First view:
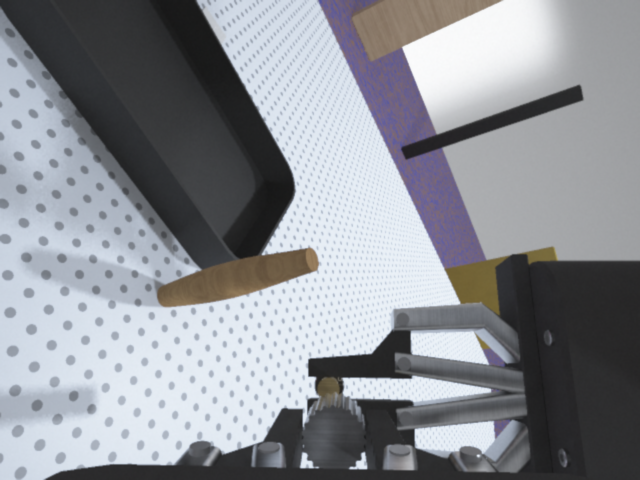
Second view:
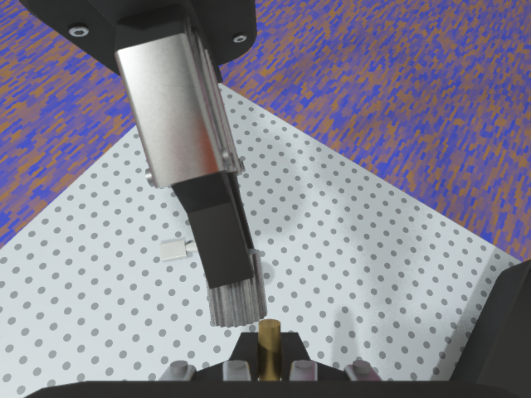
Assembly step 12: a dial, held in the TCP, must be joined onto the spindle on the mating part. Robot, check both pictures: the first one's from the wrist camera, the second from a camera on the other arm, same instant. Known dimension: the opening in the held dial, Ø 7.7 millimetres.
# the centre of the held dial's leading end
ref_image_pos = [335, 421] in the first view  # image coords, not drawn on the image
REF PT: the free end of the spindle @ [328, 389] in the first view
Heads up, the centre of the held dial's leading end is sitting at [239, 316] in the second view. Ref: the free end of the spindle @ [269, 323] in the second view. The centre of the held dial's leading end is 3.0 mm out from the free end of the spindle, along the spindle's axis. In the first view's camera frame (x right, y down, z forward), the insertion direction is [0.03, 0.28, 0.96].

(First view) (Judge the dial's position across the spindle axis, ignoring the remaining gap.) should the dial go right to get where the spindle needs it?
no
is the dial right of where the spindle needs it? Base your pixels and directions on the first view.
yes
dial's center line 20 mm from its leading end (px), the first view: [333, 439]
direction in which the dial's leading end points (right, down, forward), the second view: [0.13, 0.99, 0.02]
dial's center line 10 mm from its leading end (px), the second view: [235, 286]
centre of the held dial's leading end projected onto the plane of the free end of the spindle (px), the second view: [239, 326]
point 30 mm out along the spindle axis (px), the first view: [327, 394]
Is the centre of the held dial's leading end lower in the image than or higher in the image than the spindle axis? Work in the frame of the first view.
lower
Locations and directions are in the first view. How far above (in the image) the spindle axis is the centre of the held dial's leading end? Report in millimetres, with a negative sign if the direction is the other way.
-10
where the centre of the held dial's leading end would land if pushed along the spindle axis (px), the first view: [335, 420]
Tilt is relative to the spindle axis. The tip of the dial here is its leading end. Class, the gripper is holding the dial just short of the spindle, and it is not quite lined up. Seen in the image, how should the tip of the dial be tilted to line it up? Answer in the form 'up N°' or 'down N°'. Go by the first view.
down 6.9°
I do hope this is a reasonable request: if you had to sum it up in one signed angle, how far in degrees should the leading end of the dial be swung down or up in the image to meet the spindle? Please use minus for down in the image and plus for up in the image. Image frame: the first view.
-6.9°
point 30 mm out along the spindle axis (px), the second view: [269, 232]
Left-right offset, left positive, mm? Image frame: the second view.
10 mm
